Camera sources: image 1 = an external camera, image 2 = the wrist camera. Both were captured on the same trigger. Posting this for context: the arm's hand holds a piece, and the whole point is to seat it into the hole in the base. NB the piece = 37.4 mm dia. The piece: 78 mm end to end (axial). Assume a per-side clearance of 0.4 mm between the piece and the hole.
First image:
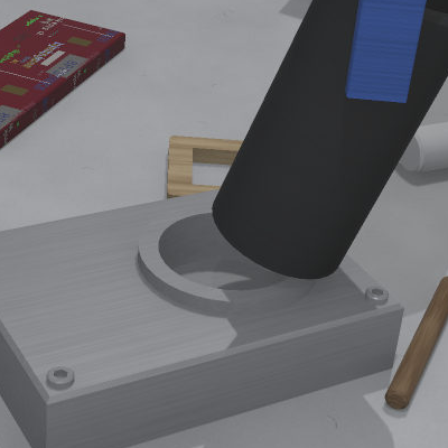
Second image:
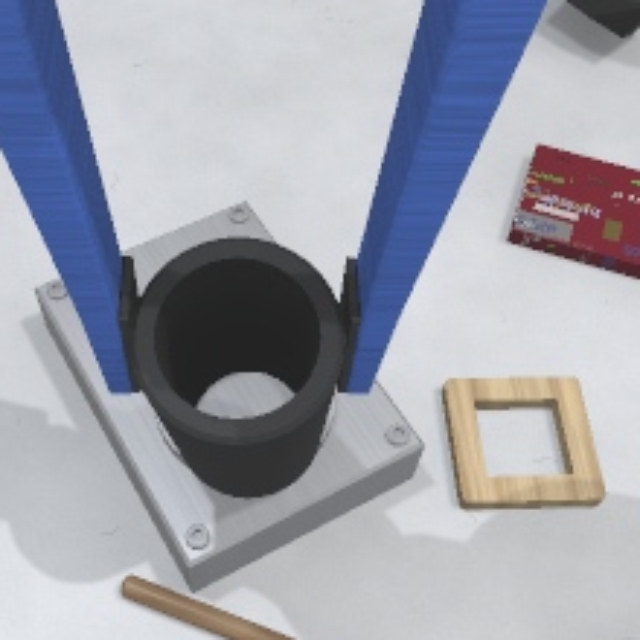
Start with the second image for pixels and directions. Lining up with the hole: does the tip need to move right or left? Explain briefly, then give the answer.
Tip at [248, 425], hole at [244, 397]
Gap along the axis ≈ 5.8 mm
Pushed straight in, it lands at [248, 436]
Its miss has a component of 4.7 px right
Scale that way ≈ 3.77 px/mm
Offset = 4.7 / 3.77 = 1.2 mm
So: Left

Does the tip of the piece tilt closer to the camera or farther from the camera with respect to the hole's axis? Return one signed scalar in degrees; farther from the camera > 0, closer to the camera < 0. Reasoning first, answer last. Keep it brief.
If it were straight, the piece would be seen about 29° from end-on
It's seen about 11° from end-on
Its top leans 29 - 11 = 18° closer to the camera, so its tip points farther from the camera
So: 18

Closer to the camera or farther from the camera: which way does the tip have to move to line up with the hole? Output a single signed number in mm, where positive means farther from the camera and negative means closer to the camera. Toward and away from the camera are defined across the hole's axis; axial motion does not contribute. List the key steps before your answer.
The second image: tip at [248, 425], hole at [244, 397]
The first image: tip at [277, 232], hole at [230, 249]
Let g be the gap along the axis, d the offset away from the second image's camera, and s the offset to the right in the second image
s ≈ 1.2 mm
In the second image it looks -7.3 mm out along the axis: 0.51 g + 0.86 d = -7.3
In the first image it looks 5.8 mm out along the axis: 0.84 g - 0.02 d + 0.54 s = 5.8
Solving: g = 5.8 mm, d = -12.0 mm
So: 12.0
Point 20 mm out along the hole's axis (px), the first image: [236, 184]
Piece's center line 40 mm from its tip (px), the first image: [342, 110]
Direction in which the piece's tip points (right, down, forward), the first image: [-0.41, 0.76, 0.49]
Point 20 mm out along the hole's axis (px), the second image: [245, 356]
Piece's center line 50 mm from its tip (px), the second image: [242, 377]
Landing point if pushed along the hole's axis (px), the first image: [274, 250]

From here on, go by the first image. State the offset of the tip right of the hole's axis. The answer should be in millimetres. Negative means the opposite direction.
11.9

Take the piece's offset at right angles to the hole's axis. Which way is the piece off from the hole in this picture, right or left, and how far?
Right, 11.9 mm
